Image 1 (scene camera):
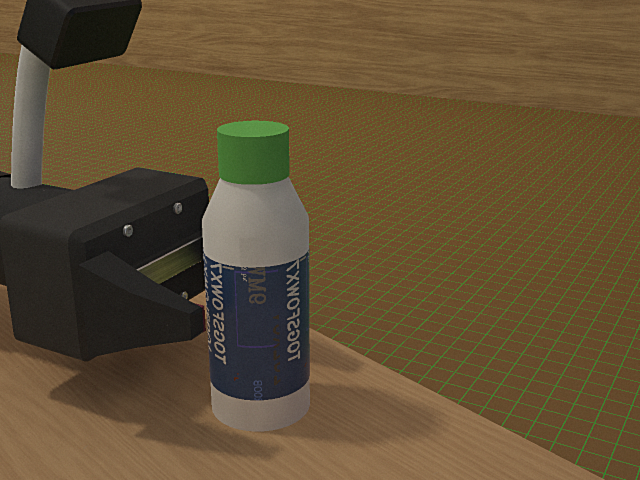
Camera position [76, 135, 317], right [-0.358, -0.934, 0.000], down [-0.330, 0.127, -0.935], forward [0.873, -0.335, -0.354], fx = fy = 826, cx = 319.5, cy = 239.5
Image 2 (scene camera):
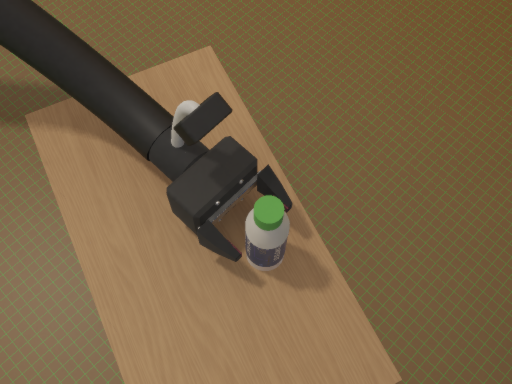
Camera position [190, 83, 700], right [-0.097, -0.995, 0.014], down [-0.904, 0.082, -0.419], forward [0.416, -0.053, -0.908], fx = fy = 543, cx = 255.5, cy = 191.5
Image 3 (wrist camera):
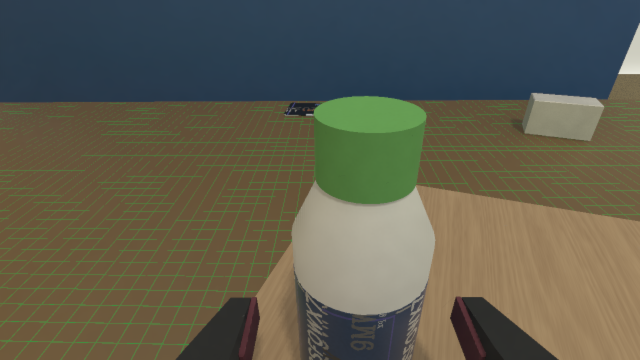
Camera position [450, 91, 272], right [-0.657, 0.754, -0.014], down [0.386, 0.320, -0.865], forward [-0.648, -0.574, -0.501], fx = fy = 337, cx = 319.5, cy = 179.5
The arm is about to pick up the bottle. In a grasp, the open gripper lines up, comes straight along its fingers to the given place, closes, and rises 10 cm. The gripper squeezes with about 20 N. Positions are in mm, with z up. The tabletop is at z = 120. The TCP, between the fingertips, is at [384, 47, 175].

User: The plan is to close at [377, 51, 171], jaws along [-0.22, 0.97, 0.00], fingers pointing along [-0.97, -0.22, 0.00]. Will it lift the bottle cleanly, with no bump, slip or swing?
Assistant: Yes.
